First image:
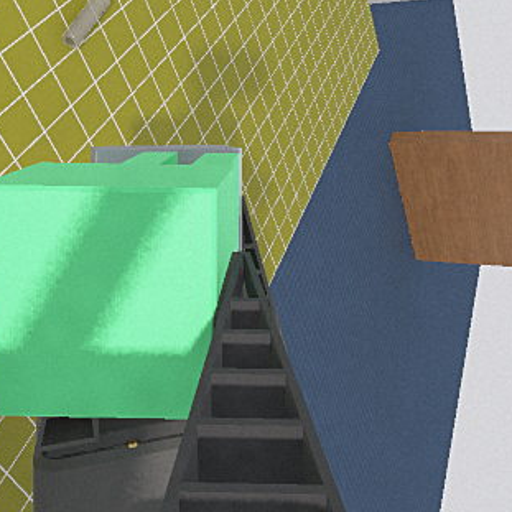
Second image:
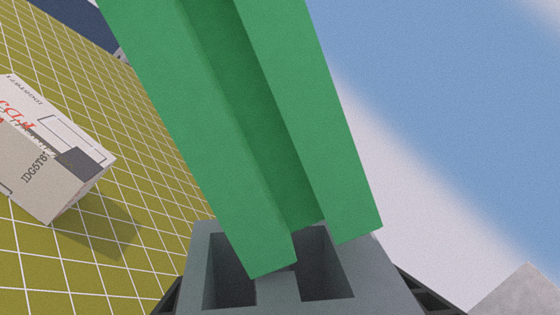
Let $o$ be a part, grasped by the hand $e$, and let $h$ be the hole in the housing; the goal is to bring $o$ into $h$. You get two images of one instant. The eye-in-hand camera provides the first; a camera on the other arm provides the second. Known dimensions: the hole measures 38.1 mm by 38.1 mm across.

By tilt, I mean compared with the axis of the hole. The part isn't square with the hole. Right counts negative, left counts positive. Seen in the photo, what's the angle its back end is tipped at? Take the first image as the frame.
21°

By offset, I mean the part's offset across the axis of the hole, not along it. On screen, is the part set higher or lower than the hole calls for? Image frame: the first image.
higher

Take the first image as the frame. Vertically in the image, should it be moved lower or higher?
Lower

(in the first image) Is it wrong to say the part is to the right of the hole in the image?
No

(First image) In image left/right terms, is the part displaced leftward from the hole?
No

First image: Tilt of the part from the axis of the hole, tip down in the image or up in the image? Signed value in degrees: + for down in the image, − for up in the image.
-5

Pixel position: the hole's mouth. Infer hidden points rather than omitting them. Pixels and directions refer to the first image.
(160, 221)

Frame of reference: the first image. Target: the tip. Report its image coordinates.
(192, 199)

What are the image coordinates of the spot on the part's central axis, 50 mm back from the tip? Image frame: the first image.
(164, 230)

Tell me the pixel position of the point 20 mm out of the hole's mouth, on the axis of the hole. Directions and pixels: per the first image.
(168, 229)

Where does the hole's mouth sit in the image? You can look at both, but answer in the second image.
(272, 260)

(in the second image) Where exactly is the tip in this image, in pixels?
(305, 218)

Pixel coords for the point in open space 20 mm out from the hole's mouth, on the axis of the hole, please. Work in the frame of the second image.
(271, 197)

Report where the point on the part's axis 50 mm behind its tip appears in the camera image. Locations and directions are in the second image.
(238, 68)

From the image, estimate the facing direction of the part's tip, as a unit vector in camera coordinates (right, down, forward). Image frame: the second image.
[0.37, 0.83, 0.41]

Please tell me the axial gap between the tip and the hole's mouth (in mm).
8.0 mm

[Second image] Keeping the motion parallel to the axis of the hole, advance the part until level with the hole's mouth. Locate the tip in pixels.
(305, 241)

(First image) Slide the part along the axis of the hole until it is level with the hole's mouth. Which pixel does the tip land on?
(188, 197)

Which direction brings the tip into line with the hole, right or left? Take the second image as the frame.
Left

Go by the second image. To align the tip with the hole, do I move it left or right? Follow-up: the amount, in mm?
Left, 10.0 mm
